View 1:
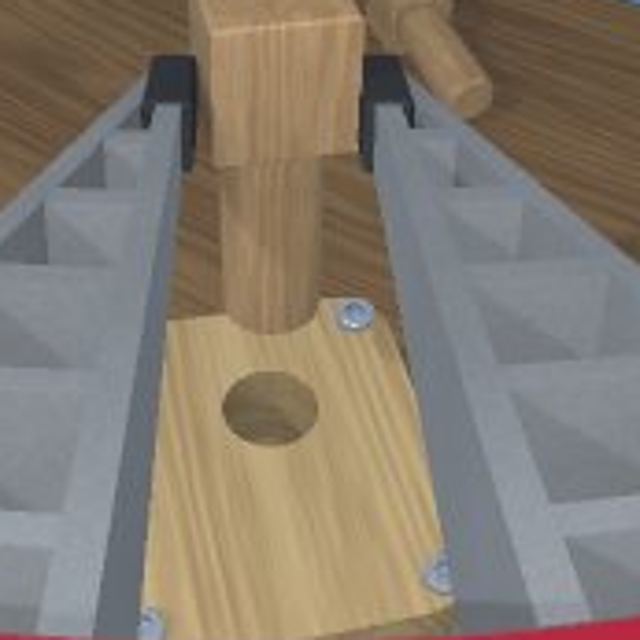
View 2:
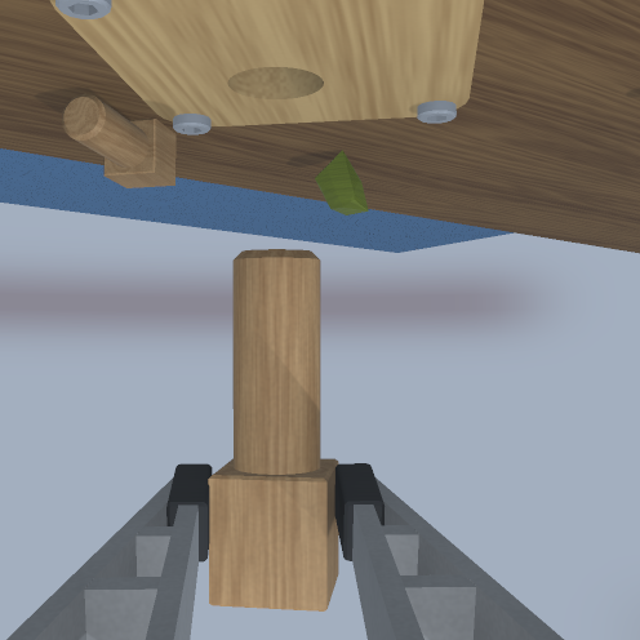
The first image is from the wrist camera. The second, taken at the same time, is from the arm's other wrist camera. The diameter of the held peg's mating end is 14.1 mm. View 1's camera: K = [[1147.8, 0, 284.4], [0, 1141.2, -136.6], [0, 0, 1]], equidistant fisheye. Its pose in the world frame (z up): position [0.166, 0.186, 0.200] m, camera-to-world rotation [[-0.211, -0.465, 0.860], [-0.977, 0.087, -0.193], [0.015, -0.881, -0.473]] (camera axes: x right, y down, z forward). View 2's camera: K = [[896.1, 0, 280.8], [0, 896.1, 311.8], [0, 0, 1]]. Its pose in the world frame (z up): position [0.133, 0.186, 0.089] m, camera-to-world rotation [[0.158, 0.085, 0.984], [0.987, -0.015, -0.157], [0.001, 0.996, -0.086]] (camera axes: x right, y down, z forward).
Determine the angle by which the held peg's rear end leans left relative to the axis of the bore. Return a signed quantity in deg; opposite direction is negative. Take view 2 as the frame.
0
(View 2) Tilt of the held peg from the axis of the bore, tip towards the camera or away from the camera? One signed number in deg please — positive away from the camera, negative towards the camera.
-5
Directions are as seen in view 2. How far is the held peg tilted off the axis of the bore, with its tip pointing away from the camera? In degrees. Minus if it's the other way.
-5
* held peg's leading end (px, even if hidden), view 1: x=271, y=307
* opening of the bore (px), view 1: x=270, y=408
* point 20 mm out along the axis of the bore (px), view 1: x=271, y=335
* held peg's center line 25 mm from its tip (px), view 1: x=271, y=178
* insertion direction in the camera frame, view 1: [-0.01, 0.88, 0.47]
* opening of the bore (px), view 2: x=275, y=84
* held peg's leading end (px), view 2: x=276, y=251
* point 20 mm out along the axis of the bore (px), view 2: x=275, y=204
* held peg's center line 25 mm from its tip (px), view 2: x=276, y=406
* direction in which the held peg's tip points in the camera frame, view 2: [0.00, -1.00, -0.01]
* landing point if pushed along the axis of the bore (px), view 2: x=276, y=82
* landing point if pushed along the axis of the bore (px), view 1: x=269, y=411
